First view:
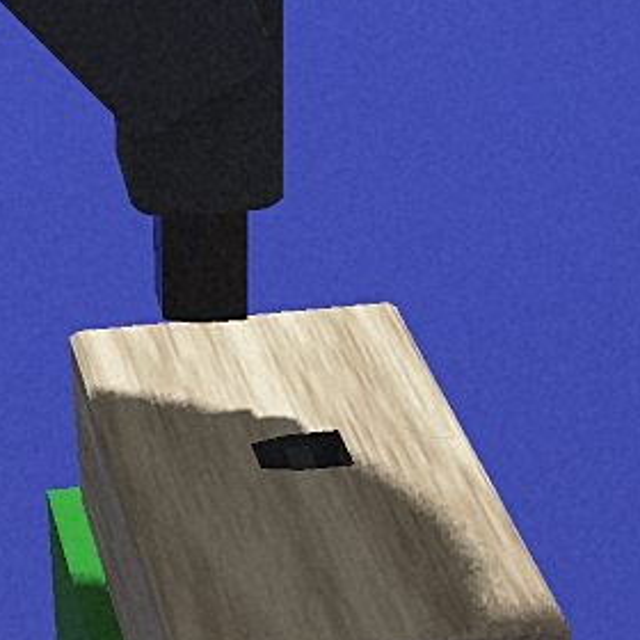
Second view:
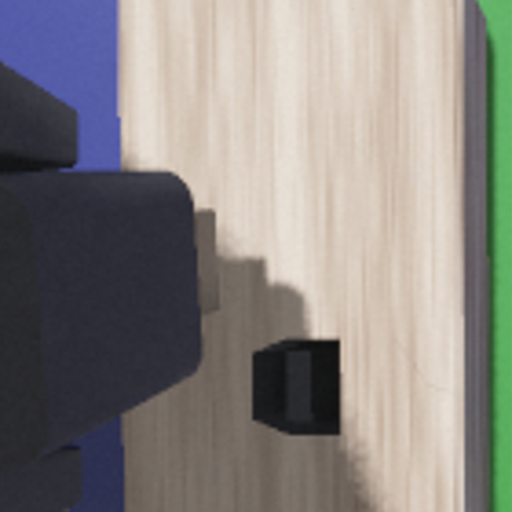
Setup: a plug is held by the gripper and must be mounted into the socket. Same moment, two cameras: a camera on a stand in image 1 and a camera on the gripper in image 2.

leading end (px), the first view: [200, 303]
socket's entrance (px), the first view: [301, 451]
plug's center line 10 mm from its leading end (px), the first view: [199, 199]
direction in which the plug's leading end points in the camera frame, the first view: [-0.02, 0.84, 0.55]
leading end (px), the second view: [173, 259]
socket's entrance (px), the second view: [296, 386]
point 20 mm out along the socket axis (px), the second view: [213, 406]
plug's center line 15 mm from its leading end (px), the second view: [88, 281]
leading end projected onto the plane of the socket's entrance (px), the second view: [221, 264]
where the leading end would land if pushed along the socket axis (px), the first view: [206, 415]

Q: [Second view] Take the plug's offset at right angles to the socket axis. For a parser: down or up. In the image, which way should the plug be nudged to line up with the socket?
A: down

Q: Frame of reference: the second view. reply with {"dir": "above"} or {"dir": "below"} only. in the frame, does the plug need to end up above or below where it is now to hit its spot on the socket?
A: {"dir": "below"}

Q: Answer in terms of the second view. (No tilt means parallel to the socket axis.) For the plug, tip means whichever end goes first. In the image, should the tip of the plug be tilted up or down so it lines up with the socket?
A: down

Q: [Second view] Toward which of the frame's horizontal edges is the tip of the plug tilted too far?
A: Toward the top edge

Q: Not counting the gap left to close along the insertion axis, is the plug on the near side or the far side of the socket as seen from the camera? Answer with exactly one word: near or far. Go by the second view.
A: far

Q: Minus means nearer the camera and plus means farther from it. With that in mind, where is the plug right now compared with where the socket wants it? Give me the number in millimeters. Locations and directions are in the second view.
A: +6.2 mm
